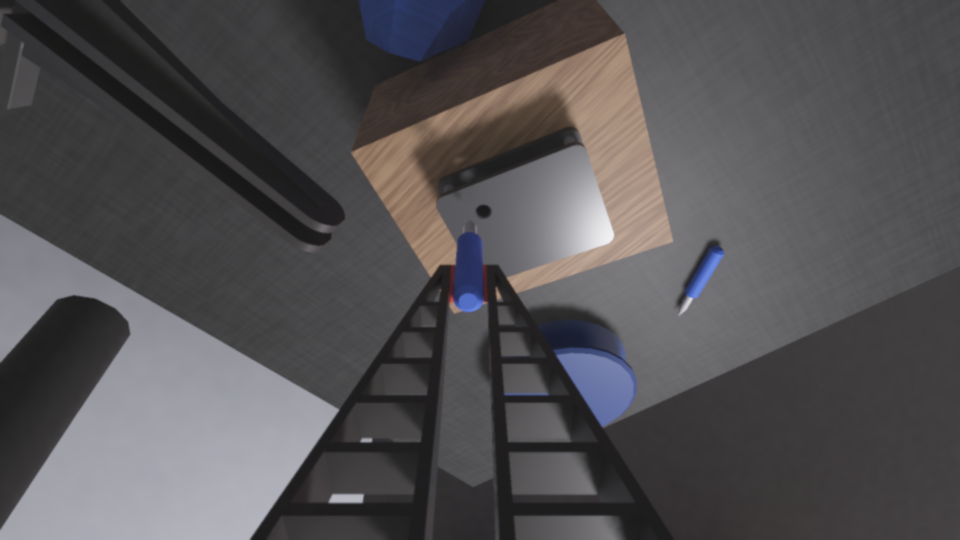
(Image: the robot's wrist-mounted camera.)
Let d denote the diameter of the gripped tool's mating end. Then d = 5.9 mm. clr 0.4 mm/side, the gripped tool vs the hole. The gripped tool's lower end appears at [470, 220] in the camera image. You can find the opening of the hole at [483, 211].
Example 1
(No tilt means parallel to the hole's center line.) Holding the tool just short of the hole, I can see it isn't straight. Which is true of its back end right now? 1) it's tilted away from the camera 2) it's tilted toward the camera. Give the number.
2

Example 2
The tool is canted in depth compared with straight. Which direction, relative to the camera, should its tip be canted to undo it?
Toward the camera

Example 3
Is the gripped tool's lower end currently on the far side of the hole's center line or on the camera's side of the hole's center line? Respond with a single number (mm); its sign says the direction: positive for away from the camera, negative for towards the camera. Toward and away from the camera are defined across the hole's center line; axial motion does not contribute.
-0.8

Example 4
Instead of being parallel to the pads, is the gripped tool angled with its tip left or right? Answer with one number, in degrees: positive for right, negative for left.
0

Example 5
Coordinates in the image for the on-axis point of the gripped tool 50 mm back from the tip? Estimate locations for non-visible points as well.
[468, 274]

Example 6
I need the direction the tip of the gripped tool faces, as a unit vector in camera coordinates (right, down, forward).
[0.00, -0.48, 0.88]

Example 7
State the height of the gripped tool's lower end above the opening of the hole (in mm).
8.0 mm

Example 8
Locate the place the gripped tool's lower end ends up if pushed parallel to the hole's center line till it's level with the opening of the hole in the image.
[469, 210]
